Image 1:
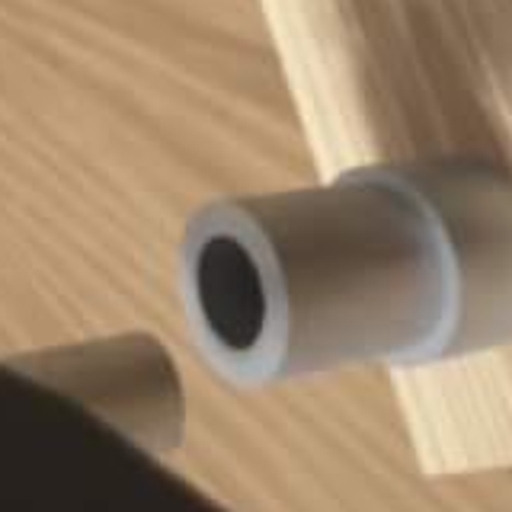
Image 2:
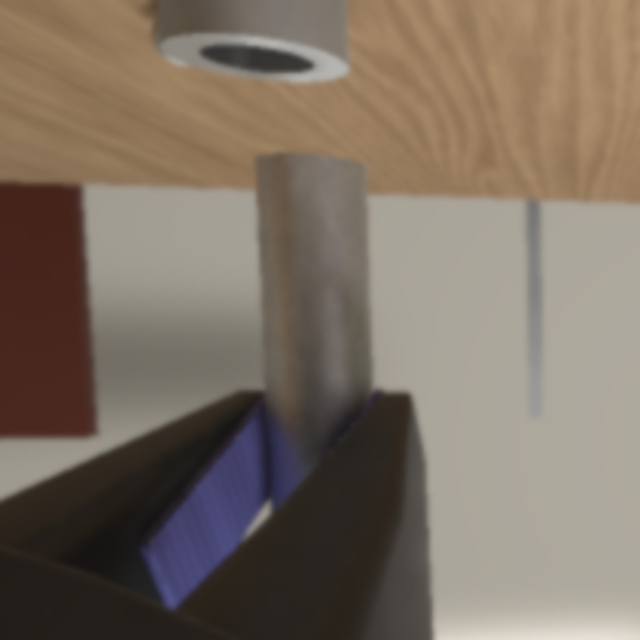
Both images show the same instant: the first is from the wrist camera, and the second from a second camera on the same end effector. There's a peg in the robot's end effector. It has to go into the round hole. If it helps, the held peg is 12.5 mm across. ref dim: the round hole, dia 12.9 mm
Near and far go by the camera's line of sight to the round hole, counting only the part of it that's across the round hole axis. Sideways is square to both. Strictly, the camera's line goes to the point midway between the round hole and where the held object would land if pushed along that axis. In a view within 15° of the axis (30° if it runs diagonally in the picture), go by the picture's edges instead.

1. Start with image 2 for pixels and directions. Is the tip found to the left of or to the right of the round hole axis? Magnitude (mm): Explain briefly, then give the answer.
Tip at [311, 162], round hole at [258, 59]
Gap along the axis ≈ 12.9 mm
Pushed straight in, it lands at [307, 52]
Its miss has a component of 50.5 px to the right
Scale that way ≈ 9.12 px/mm
Offset = 50.5 / 9.12 = 5.5 mm
Answer: Right, 5.5 mm
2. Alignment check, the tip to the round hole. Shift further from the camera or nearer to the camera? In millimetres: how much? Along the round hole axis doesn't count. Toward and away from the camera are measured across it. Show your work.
Image 2: tip at [311, 162], round hole at [258, 59]
Image 1: tip at [151, 391], round hole at [229, 291]
Let g be the gap along the axis, d the offset away from image 2's camera, and s the offset to the right in image 2
s ≈ 5.5 mm
In image 2 it looks 11.0 mm out along the axis: 0.97 g + 0.23 d = 11.0
In image 1 it looks 8.6 mm across the axis (down is positive): -0.74 d + 0.67 s = 8.6
Solving: g = 12.9 mm, d = -6.6 mm
Answer: Further, 6.6 mm
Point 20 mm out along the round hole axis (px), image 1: [78, 318]
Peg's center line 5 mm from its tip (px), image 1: [111, 400]
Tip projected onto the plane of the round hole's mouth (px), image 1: [247, 369]
